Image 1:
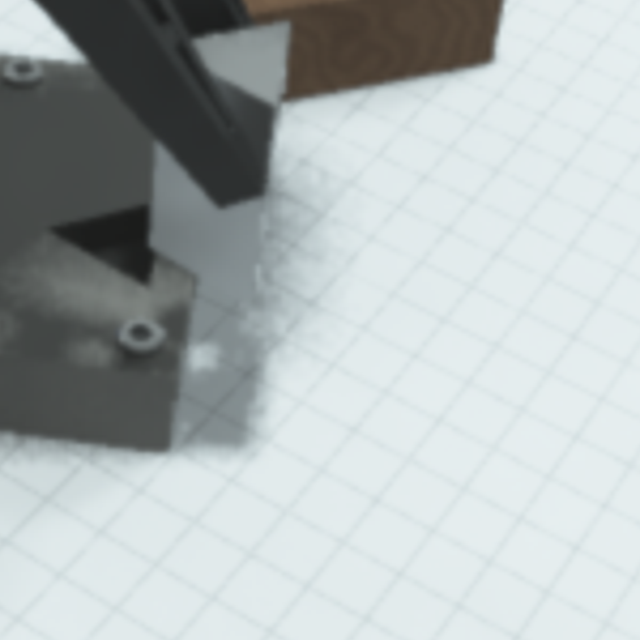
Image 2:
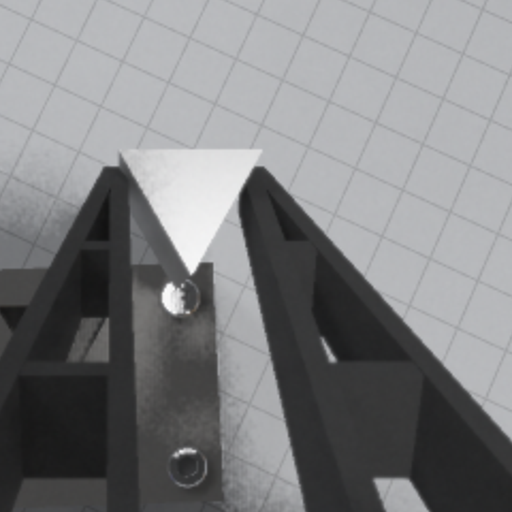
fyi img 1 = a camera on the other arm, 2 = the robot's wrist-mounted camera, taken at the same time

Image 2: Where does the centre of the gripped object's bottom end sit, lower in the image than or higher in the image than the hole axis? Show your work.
Leading end at (175, 224), hole at (56, 338)
Gap along the axis ≈ 16.6 mm
Pushed straight in, it lands at (169, 236)
Its miss has a component of 101.6 px up in the image
Scale that way ≈ 6.33 px/mm
Offset = 101.6 / 6.33 = 16.1 mm
Answer: Higher
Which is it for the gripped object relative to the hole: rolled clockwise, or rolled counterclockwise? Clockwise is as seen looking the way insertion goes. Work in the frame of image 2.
Clockwise
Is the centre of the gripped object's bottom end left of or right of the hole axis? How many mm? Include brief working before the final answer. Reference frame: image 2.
Leading end at (175, 224), hole at (56, 338)
Gap along the axis ≈ 16.6 mm
Pushed straight in, it lands at (169, 236)
Its miss has a component of 113.5 px right
Scale that way ≈ 6.33 px/mm
Offset = 113.5 / 6.33 = 17.9 mm
Answer: Right, 17.9 mm
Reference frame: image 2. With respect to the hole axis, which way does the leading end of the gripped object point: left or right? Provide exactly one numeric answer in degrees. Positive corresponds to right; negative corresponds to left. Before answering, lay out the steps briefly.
Leading end at (175, 224)
30 mm back along its center line: (189, 193)
If it were straight, that would be at (189, 193)
The difference has a component of 0.0 px left
At about 8.57 px/mm, that's 0.0 / 8.57 = 0.0 mm
Its tail end leans asin(0.0 / 30) = 0° that way
Answer: 0
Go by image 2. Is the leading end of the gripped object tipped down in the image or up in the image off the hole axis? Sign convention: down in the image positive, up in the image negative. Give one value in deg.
0
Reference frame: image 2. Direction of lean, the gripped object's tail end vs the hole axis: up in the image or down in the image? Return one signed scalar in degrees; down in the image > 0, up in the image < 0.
0
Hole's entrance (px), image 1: (120, 238)
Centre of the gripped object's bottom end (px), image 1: (222, 257)
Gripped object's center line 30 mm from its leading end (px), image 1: (241, 73)
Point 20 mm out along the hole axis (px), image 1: (125, 131)
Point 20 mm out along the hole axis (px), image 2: (48, 336)
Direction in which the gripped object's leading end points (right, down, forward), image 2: [0.00, 0.13, 0.99]
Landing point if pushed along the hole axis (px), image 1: (213, 345)
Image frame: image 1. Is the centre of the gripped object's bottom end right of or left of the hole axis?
Right
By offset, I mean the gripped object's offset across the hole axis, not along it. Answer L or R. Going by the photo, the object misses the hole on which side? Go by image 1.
R
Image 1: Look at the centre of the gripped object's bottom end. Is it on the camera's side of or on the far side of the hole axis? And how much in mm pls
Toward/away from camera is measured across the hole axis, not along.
Camera's side, 19.5 mm
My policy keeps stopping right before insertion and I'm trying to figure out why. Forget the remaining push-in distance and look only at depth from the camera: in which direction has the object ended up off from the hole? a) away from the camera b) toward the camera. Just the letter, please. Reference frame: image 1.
b
